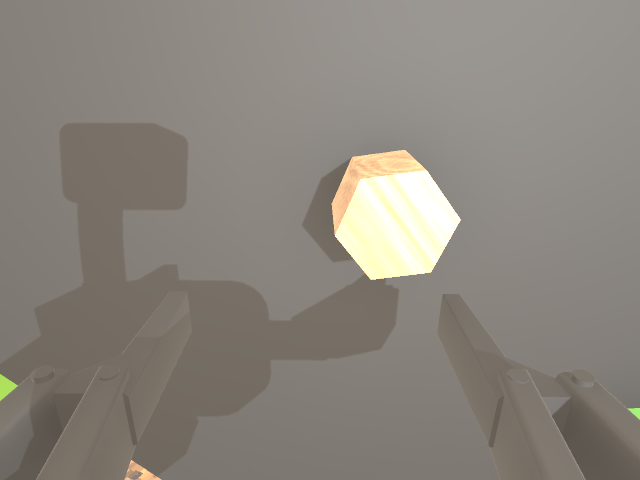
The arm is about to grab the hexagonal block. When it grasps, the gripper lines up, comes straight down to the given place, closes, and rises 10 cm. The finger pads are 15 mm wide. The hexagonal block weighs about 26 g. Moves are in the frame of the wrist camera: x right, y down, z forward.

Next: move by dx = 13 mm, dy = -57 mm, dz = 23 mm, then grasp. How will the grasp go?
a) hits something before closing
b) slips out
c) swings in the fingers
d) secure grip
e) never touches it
b

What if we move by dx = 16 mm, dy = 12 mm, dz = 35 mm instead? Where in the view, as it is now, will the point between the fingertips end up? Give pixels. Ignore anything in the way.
[354, 328]

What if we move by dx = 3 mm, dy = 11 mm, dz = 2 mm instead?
[323, 344]

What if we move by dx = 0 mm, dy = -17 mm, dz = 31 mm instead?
[315, 258]
